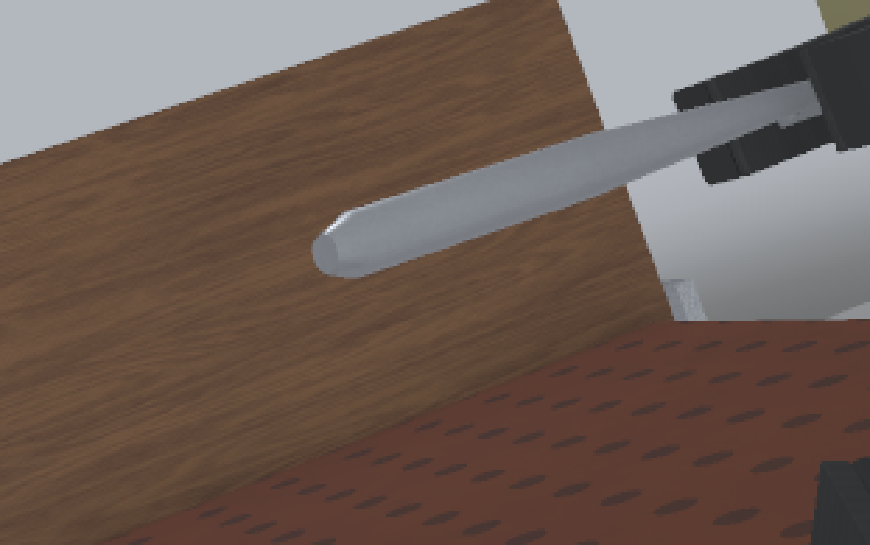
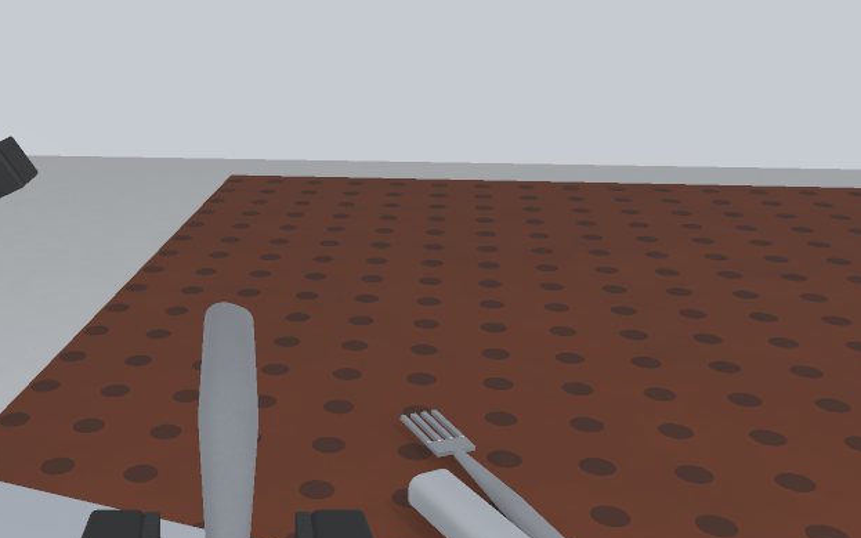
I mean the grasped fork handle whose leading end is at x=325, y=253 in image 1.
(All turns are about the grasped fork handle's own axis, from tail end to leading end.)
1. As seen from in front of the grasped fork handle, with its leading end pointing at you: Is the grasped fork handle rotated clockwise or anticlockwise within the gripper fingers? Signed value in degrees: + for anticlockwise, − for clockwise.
17
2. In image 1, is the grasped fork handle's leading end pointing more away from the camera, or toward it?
toward
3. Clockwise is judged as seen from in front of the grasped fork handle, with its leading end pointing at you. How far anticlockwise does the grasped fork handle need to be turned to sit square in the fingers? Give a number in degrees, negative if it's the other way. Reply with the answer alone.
-17
